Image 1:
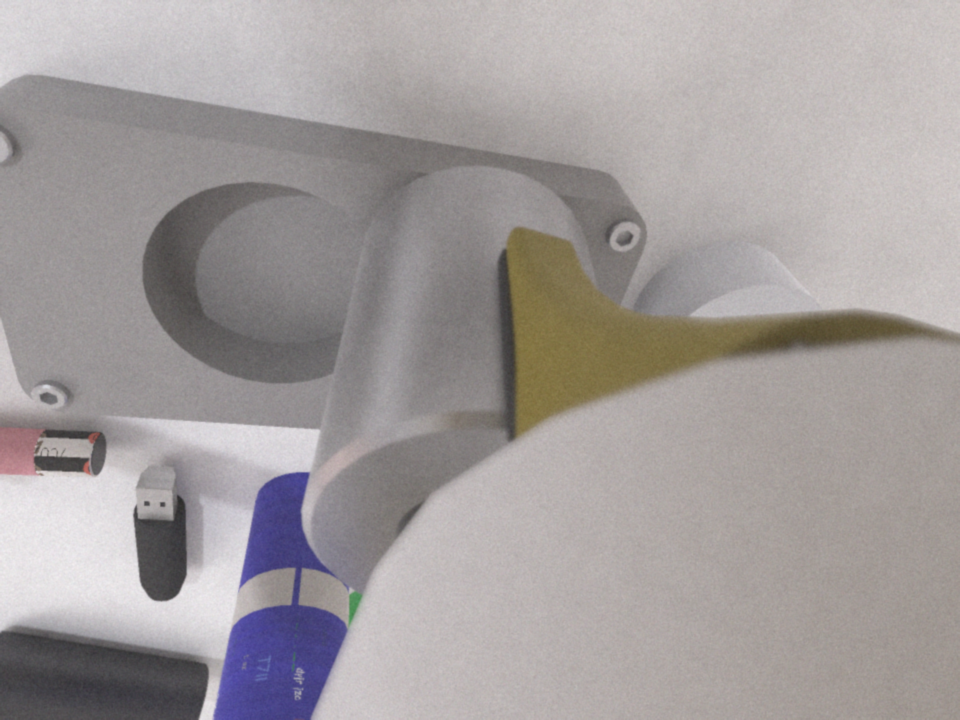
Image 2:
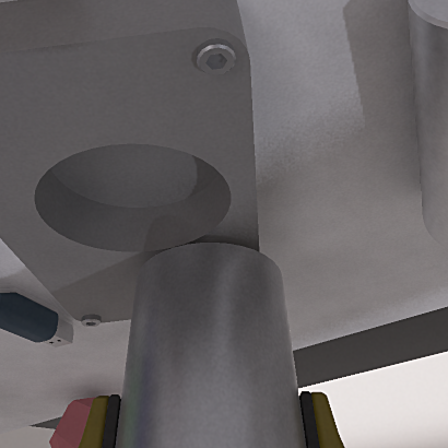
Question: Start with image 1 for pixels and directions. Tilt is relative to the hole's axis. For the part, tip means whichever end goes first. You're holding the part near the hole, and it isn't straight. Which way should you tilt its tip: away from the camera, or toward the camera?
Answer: away

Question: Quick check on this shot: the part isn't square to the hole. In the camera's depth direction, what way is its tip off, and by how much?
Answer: Toward the camera, 3°

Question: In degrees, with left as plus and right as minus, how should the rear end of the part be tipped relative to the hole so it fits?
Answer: -6°

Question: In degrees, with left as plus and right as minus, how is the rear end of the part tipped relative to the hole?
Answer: +6°

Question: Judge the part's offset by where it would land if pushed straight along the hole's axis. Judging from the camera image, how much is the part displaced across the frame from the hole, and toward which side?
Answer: 36.0 mm toward the right

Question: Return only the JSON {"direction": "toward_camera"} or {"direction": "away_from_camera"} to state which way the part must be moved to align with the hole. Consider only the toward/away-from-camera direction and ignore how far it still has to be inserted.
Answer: {"direction": "away_from_camera"}

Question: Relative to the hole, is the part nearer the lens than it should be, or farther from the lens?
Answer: Nearer

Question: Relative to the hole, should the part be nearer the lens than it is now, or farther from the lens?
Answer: Farther
